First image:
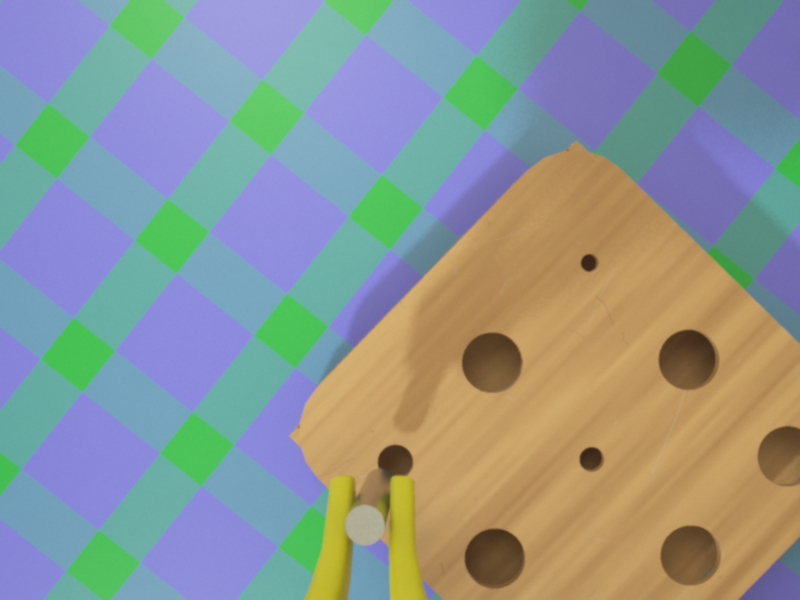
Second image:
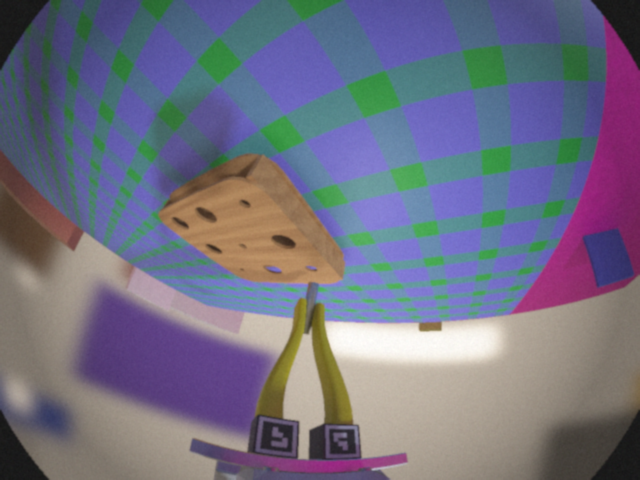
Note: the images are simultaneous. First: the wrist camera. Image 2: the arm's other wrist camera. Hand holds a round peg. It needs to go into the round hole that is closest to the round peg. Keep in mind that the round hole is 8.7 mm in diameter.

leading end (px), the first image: [379, 484]
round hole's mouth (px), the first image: [395, 462]
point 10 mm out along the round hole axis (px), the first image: [394, 474]
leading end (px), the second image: [313, 283]
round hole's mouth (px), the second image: [311, 268]
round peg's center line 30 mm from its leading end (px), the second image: [305, 329]
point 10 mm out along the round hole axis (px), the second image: [307, 282]
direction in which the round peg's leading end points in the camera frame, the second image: [0.17, -0.89, 0.43]
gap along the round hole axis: 0.0102 m
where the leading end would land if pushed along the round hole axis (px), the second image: [316, 269]
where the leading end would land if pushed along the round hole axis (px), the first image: [381, 471]

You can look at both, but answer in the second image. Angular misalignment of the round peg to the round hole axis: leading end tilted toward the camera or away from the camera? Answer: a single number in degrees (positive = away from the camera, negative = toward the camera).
-5

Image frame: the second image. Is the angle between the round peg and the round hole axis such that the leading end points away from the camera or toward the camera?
toward

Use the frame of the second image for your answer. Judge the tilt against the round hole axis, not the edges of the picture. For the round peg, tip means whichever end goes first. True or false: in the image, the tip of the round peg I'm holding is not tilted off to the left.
False

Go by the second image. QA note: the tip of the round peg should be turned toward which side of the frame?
Right

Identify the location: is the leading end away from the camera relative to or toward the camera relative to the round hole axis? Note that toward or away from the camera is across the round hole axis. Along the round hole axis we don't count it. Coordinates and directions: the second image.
toward

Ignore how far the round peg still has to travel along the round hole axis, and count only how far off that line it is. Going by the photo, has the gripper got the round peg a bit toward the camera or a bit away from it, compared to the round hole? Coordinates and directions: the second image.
A bit toward the camera, 1.4 mm.

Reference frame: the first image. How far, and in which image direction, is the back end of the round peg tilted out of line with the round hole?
3° to the left

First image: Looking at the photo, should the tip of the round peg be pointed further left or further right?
It should be pointed further left.
